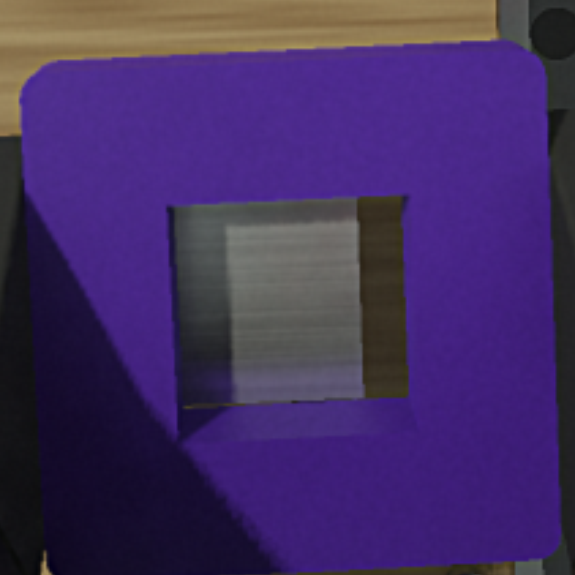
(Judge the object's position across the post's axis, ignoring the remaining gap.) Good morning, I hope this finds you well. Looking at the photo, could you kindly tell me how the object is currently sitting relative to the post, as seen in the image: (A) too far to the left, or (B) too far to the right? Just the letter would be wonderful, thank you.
B
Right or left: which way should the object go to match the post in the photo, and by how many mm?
Left, 3 mm
